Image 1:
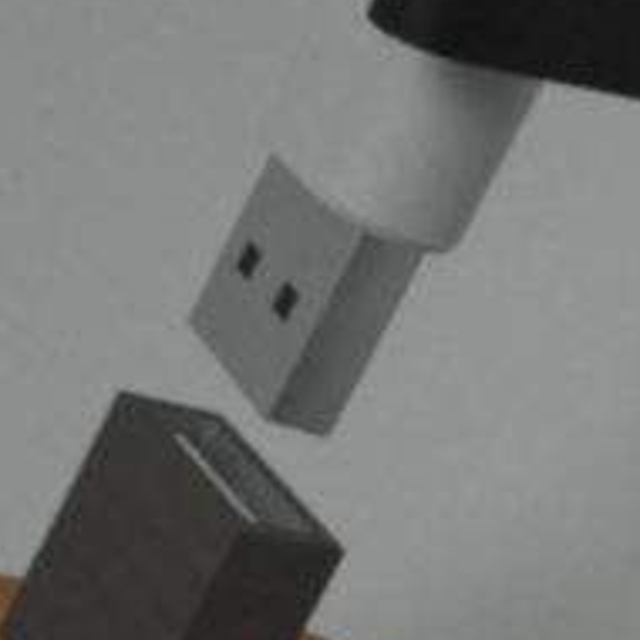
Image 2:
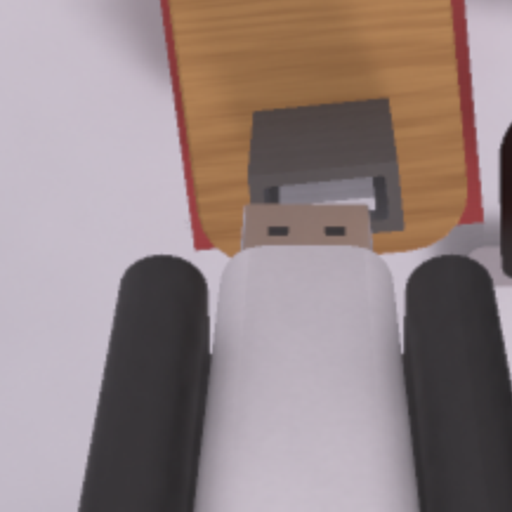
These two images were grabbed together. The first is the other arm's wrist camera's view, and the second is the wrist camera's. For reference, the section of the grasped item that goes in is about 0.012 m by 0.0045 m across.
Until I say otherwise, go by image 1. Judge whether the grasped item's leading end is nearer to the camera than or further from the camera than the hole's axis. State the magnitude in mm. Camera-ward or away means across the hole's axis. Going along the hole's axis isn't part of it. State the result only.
1.7 mm further

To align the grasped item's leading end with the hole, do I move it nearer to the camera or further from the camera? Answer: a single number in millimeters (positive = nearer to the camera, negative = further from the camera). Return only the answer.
+1.7

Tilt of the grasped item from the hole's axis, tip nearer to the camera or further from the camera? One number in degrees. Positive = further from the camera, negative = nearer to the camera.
0

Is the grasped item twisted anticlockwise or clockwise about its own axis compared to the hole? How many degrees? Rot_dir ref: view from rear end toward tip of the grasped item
6° clockwise

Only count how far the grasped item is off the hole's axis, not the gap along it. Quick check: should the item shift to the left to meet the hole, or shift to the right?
It should shift to the right.

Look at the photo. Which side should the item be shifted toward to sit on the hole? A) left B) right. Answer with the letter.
B

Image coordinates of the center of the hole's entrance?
(230, 468)

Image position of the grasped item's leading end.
(254, 380)

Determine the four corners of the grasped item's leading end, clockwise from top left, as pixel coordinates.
(183, 322), (247, 342), (330, 441), (262, 422)

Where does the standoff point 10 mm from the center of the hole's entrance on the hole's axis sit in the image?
(310, 312)

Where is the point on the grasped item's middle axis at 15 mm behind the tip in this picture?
(376, 144)

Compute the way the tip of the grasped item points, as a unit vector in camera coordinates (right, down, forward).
[-0.45, 0.87, 0.22]

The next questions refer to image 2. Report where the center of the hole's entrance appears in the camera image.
(326, 203)

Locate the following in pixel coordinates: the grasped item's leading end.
(306, 224)

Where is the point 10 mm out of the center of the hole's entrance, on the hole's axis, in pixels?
(327, 252)

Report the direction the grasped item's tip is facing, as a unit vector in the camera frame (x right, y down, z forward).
[0.00, -0.23, 0.97]

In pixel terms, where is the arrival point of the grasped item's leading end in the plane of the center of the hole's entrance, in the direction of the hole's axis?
(306, 203)

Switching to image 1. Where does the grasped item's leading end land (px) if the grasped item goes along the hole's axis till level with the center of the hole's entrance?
(218, 451)
